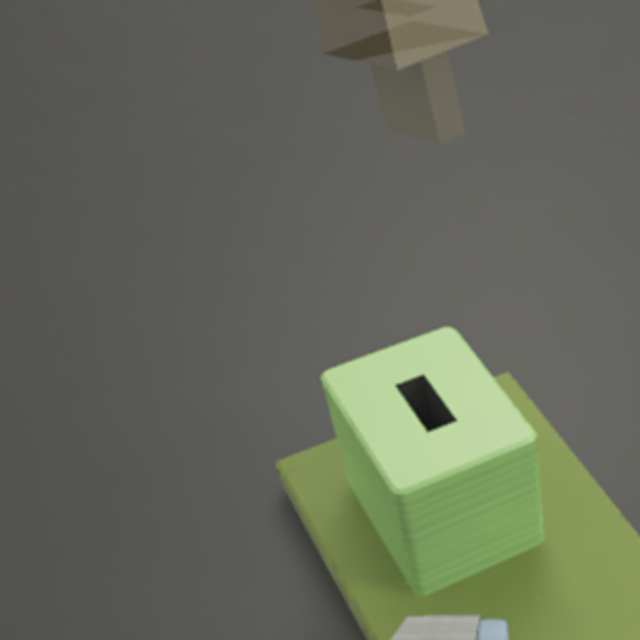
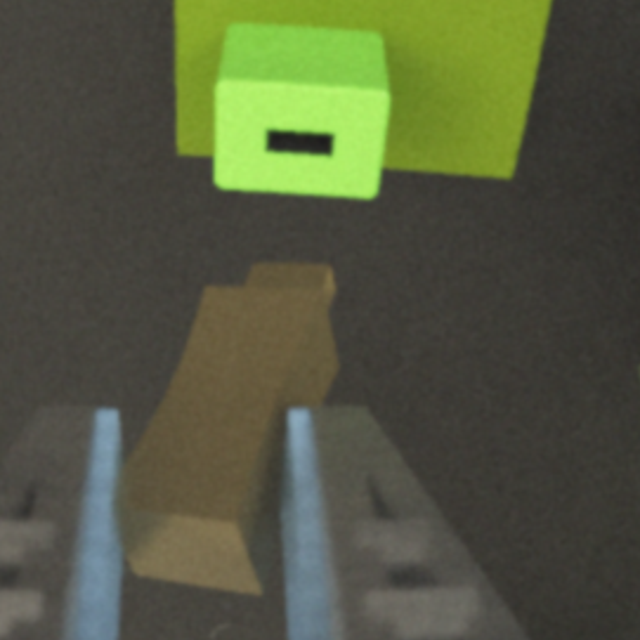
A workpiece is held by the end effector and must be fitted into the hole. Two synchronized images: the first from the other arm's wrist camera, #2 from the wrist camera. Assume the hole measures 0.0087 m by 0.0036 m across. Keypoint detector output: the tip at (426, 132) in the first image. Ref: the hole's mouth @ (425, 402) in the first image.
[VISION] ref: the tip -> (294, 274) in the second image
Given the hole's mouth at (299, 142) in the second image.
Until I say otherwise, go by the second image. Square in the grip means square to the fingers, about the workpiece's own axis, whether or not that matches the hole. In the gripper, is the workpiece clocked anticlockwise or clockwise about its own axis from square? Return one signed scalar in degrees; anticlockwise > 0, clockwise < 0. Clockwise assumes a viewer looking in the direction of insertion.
+15
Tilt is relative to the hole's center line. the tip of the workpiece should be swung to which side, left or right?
left
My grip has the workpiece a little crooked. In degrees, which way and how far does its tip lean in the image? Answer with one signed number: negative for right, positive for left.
-13°
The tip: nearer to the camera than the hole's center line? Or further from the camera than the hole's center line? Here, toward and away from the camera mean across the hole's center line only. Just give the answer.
Nearer
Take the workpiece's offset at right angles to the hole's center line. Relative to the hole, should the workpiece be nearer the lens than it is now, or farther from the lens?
Farther
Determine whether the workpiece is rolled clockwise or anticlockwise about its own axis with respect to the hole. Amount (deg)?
Anticlockwise, 15°
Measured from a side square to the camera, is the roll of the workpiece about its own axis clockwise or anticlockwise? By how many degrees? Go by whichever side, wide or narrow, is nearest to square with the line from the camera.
Anticlockwise, 27°
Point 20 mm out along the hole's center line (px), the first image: (398, 247)
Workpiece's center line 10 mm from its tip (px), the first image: (397, 15)
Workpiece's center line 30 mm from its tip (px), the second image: (192, 525)
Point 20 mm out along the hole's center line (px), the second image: (296, 241)
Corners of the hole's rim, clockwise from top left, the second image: (265, 128), (335, 133), (333, 156), (264, 152)
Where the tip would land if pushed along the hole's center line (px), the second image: (300, 113)
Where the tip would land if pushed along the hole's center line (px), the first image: (461, 387)
